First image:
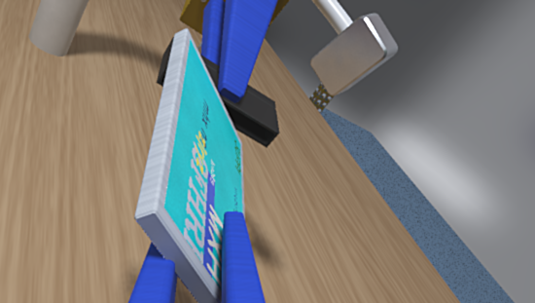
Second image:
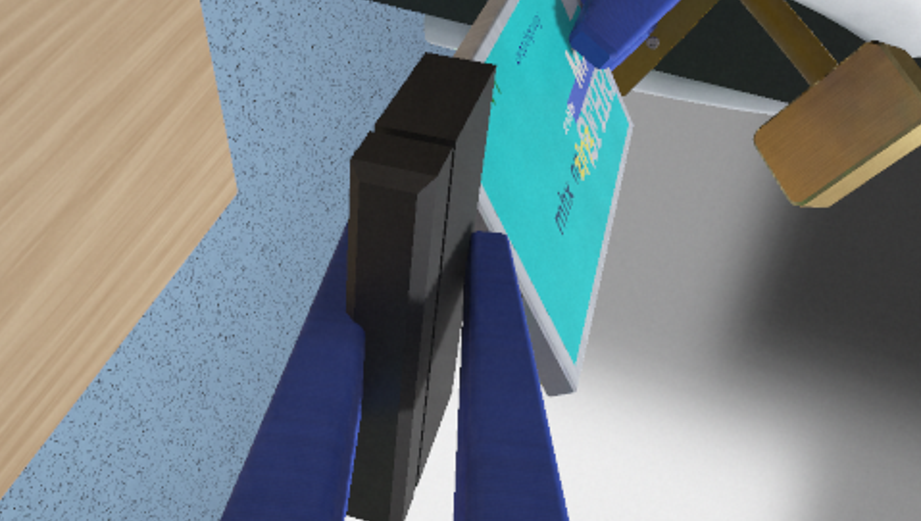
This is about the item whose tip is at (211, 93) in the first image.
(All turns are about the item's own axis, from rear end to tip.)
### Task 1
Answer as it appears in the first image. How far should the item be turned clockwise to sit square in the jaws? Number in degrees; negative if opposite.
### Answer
28

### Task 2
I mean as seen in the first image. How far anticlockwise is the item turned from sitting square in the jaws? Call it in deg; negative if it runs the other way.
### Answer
28
